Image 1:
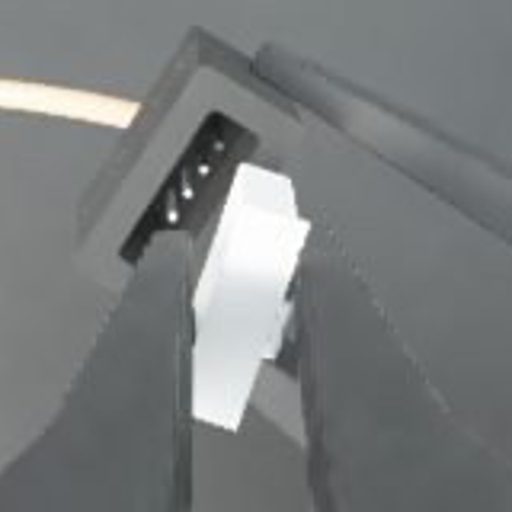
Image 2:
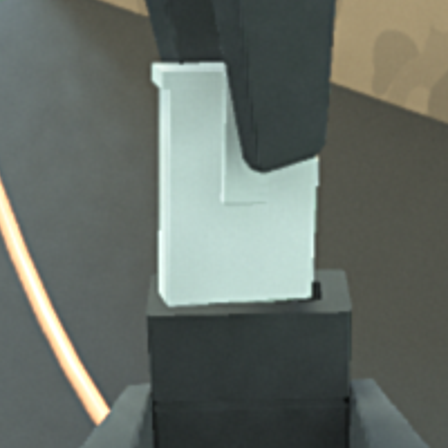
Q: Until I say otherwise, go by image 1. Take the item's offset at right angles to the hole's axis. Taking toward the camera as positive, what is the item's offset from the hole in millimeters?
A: -5.9 mm

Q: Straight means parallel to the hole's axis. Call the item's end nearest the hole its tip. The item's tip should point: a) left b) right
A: a

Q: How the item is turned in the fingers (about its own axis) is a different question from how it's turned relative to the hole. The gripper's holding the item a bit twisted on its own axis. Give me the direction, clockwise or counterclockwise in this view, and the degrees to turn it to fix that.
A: Counterclockwise, 21°

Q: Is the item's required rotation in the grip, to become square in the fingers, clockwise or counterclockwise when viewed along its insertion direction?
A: Counterclockwise

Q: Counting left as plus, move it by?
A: 4.1 mm

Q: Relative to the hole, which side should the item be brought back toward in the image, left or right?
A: Left

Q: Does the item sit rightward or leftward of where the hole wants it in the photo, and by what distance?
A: Rightward, 4.1 mm

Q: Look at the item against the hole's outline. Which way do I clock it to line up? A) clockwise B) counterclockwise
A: A

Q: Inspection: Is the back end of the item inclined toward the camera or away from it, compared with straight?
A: The back end is inclined 6° toward the camera.
